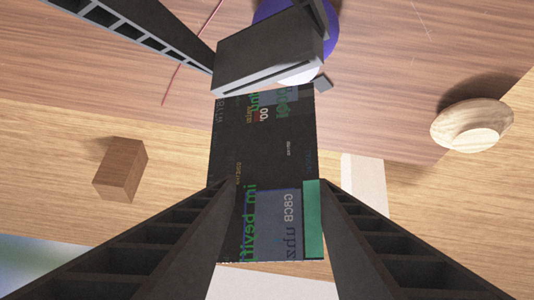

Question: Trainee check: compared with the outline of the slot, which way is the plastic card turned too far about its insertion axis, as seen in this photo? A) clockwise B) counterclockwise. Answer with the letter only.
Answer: A
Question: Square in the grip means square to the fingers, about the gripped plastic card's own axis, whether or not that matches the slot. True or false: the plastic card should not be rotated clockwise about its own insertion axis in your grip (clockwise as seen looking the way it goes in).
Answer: False
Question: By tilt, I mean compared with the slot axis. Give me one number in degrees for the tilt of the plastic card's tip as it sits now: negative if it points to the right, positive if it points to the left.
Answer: +2°
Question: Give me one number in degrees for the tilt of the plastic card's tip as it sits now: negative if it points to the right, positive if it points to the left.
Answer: +2°
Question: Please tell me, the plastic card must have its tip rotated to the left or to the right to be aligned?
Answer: To the right.
